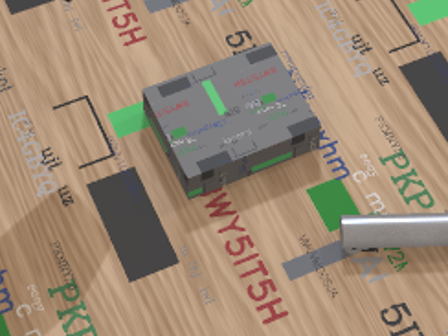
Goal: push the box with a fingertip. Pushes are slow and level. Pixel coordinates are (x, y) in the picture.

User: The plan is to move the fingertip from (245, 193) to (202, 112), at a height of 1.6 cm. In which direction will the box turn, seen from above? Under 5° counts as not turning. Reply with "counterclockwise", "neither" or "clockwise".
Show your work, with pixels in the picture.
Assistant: In the picture, it goes mostly up.
The center of mass is at (230, 118). Projected to the push's height, it's at (230, 113).
The push's line passes left of the center of mass.
Pushing up, left of the center of mass, turns it clockwise.
Answer: clockwise
